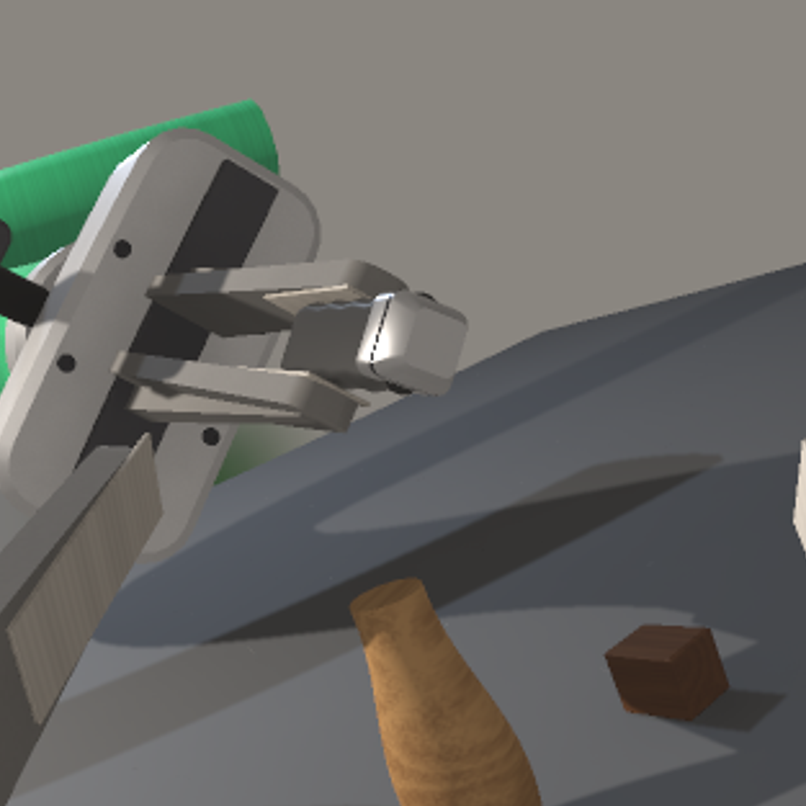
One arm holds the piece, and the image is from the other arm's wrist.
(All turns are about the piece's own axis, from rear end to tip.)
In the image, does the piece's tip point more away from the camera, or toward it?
toward
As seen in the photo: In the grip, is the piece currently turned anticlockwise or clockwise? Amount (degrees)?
7 degrees anticlockwise
